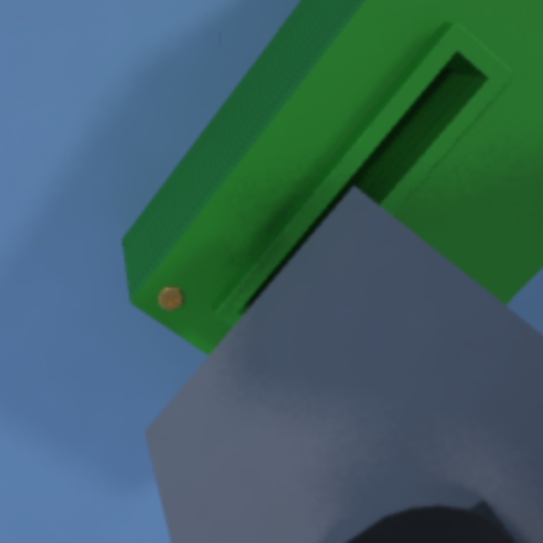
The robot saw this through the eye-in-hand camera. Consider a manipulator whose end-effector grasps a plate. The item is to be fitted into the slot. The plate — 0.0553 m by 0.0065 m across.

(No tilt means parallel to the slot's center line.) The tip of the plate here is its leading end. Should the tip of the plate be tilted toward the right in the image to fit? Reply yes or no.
yes

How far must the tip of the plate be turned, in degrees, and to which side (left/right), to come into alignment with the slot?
4.0 degrees, right

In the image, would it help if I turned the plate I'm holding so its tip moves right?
Yes

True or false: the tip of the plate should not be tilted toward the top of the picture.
True

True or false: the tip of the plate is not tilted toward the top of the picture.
False

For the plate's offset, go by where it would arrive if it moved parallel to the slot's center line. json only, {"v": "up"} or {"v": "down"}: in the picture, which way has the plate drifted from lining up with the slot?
{"v": "down"}

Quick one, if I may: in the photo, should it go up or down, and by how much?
Up, 18.6 mm

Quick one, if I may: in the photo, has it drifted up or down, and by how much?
Down, 18.6 mm

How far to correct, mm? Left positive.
-18.2 mm
